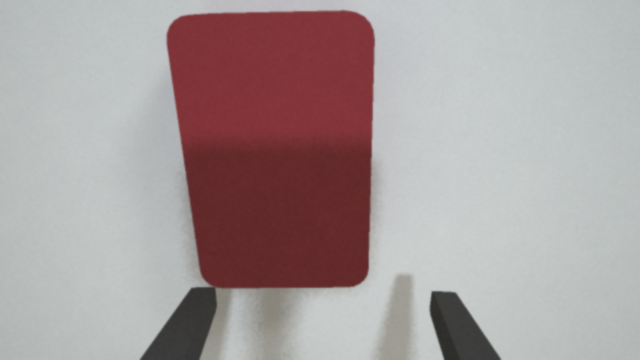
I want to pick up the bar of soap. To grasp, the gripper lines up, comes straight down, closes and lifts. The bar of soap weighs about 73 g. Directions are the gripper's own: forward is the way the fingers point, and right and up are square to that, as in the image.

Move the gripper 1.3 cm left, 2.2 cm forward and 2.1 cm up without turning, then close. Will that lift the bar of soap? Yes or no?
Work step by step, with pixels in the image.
Open fingertips: [186, 192] and [379, 195]
Their height above the table: 1.4 cm
Way in: clear.
The fingers overlap it by 0.9 cm from their tips.
Width at the pads: 5.0 cm
Once gripped, the pads press on it head-on.
Weight: about 73 g
Center of mass: [281, 154], 1.2 cm horizontally from the middle of where it's gripped
The pads can hold that.
Answer: Yes
